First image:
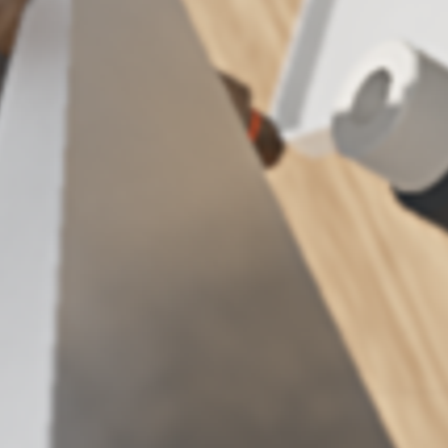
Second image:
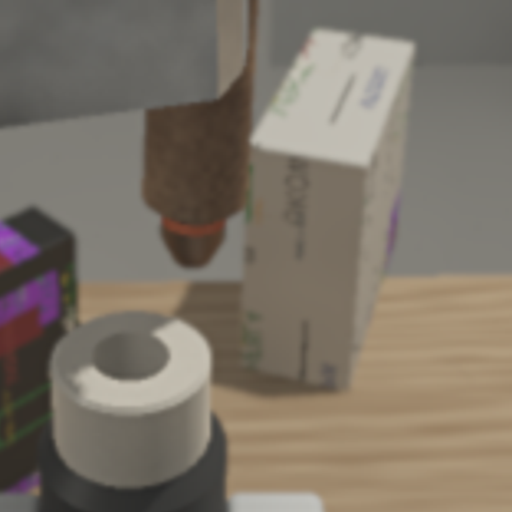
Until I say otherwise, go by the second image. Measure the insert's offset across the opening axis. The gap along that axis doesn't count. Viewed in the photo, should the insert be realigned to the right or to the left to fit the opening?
Left

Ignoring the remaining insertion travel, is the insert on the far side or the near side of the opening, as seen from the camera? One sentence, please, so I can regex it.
It is on the far side.

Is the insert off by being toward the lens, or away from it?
Away from the lens, 12 mm.

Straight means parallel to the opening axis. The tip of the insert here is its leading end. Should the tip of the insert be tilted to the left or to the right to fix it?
The tip should be tilted to the right.

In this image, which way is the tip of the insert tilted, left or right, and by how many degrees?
Left, 2 degrees

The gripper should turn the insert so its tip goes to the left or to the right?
So the tip goes to the right.
